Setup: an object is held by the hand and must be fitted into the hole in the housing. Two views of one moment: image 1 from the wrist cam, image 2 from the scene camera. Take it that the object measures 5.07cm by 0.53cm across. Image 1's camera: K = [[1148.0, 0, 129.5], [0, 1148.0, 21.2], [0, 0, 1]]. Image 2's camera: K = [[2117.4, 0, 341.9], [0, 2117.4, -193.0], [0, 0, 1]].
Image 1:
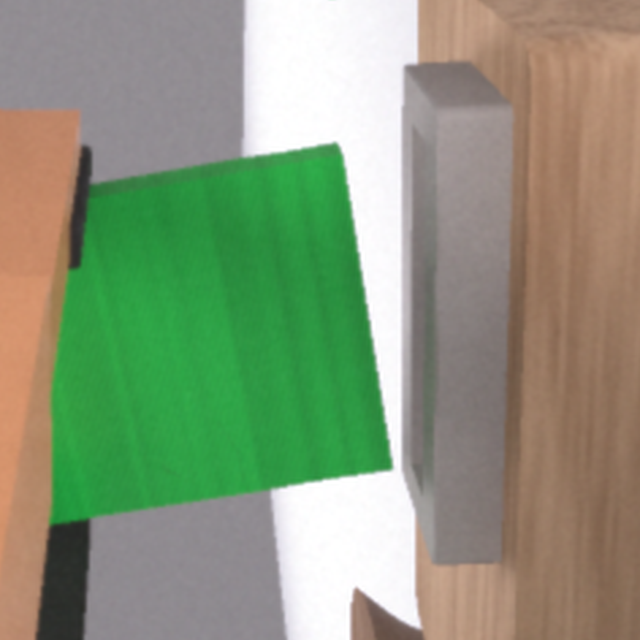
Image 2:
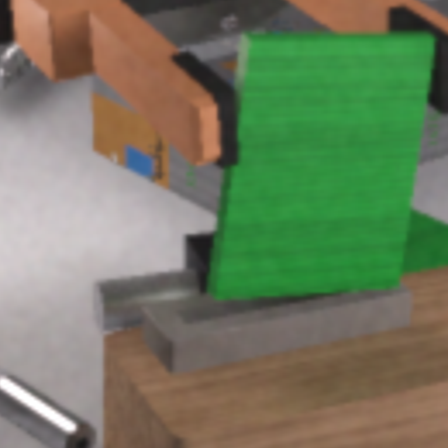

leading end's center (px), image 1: (367, 309)
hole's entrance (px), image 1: (417, 313)
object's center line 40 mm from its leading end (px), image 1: (96, 353)
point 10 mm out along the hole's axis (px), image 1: (344, 316)
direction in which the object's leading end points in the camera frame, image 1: [0.98, -0.18, -0.07]
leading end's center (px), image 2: (304, 289)
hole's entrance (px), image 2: (278, 298)
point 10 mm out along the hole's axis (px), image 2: (278, 262)
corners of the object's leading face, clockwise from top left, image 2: (207, 291), (389, 279), (398, 288), (215, 300)
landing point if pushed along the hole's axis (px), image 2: (304, 309)
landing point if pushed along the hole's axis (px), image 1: (404, 307)
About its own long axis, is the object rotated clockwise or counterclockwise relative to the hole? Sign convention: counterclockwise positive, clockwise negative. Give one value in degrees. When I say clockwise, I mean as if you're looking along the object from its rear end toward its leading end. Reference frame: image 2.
0
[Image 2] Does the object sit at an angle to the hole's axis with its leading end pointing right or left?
left
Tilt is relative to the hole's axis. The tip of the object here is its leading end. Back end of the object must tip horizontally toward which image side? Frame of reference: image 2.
Left
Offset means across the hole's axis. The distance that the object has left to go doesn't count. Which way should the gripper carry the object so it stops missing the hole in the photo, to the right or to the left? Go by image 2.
It should carry it to the left.
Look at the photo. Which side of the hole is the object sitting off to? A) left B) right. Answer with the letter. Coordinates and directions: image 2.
B
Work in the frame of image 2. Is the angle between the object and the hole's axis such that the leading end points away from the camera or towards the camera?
towards
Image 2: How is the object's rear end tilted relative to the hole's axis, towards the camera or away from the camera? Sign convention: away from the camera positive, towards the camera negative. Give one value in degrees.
3
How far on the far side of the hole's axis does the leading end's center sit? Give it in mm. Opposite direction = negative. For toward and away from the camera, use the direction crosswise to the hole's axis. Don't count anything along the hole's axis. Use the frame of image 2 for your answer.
-6.0
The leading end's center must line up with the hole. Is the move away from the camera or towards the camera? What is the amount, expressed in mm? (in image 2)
away, 6.0 mm
